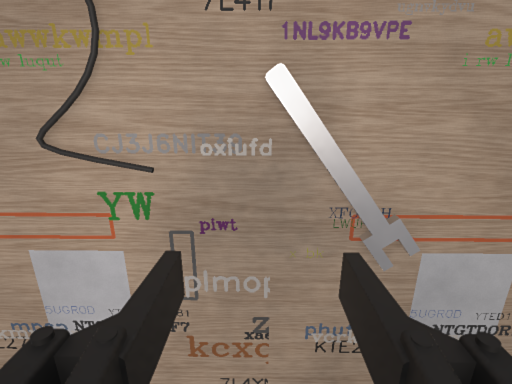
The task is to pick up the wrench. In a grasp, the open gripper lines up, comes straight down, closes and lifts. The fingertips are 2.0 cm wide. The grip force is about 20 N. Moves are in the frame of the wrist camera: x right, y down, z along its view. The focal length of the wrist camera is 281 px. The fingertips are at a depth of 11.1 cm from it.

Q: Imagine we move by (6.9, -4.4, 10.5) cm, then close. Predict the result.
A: It's held firmly, and lifts cleanly.
